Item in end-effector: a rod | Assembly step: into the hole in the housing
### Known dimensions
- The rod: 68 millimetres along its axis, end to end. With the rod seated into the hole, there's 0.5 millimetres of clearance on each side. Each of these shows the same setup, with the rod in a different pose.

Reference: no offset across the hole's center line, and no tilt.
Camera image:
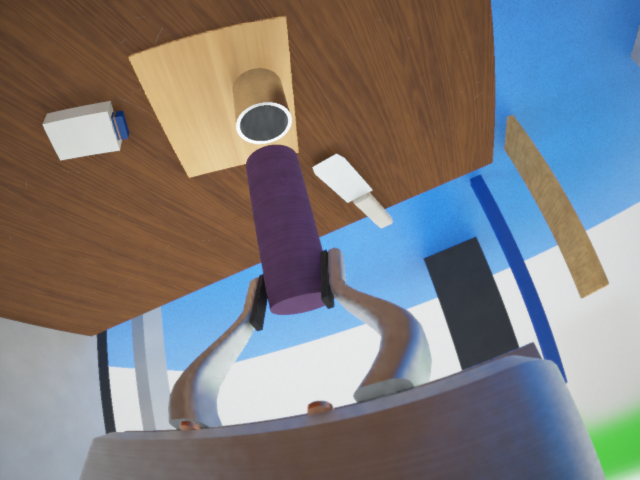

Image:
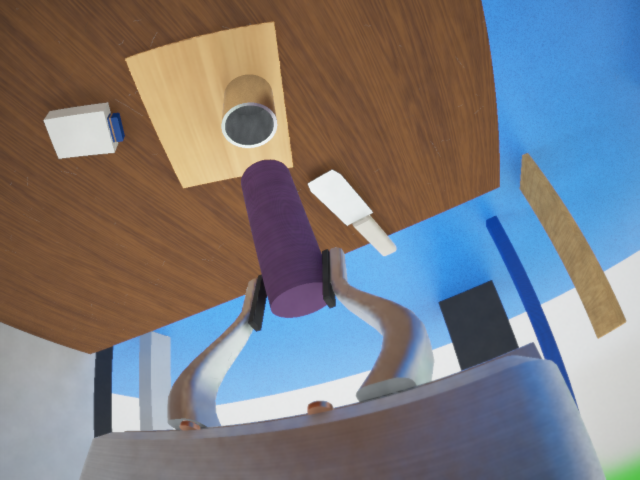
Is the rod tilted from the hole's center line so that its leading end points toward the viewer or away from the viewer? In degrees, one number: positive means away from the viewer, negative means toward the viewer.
4
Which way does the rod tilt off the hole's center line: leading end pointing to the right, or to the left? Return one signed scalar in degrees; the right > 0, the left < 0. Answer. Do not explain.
-7
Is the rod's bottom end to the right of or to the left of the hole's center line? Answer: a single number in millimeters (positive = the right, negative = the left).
6
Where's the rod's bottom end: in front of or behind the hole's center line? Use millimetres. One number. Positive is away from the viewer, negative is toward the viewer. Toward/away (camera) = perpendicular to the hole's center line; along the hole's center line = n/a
14
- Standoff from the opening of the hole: 27 mm

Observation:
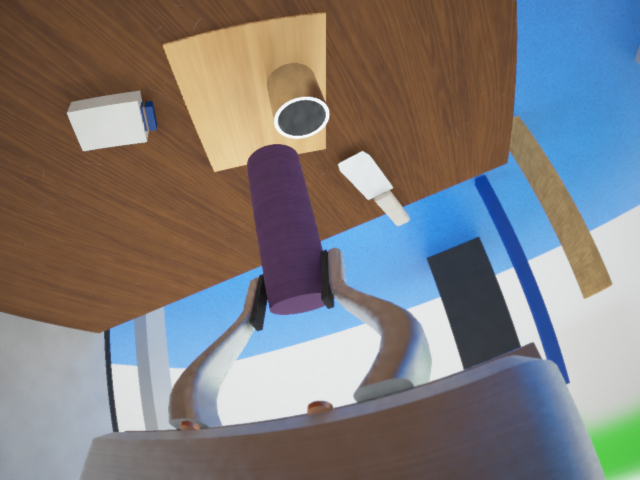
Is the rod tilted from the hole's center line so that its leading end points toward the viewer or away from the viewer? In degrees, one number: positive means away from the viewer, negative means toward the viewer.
0
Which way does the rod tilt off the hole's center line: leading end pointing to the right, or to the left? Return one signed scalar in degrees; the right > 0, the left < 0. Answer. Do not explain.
0
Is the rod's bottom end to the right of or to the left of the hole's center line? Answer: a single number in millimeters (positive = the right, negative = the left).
-19
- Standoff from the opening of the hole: 26 mm
